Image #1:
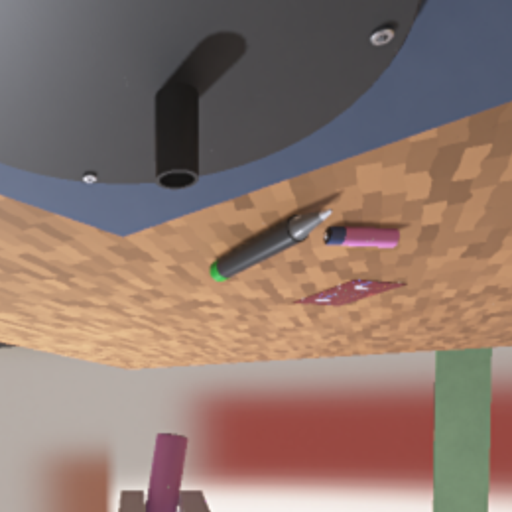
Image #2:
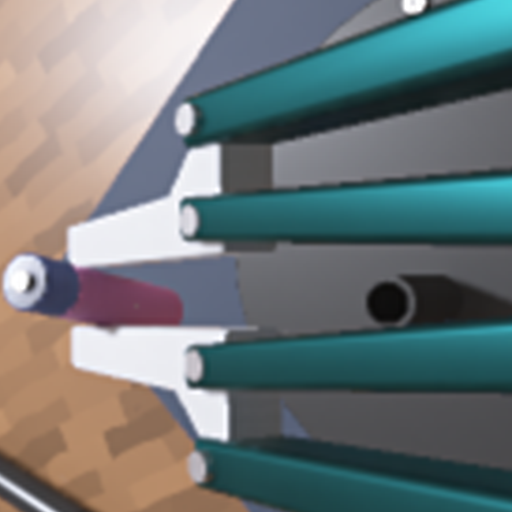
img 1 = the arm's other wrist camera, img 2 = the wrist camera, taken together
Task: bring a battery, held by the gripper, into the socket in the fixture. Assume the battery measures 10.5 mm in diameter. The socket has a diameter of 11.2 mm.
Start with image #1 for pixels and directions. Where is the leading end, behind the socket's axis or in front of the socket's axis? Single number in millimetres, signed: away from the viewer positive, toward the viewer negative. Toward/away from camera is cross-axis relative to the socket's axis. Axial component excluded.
5.5

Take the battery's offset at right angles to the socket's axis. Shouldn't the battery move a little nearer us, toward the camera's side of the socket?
Yes

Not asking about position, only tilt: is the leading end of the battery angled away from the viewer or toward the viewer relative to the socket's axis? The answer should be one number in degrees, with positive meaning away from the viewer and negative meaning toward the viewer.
7.0

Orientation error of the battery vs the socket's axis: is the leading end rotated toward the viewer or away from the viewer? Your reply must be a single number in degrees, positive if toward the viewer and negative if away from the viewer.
-7.0

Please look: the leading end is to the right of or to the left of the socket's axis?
Left

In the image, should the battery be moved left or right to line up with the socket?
Right

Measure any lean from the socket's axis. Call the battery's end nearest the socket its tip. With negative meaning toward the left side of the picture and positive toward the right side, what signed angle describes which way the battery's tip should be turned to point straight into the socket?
-9.2°

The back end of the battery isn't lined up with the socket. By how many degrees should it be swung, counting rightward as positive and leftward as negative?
+9.2°
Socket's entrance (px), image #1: (177, 180)
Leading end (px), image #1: (172, 435)
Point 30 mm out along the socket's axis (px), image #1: (177, 277)
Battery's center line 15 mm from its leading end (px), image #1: (165, 480)
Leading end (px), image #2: (161, 313)
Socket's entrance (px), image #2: (387, 303)
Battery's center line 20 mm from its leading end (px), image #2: (104, 299)
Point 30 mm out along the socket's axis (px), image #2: (321, 308)
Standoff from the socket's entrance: 80.2 mm
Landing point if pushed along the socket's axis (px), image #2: (365, 298)
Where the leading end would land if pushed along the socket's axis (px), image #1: (171, 188)

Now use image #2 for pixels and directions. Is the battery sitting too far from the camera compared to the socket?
Yes

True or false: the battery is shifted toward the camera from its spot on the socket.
False
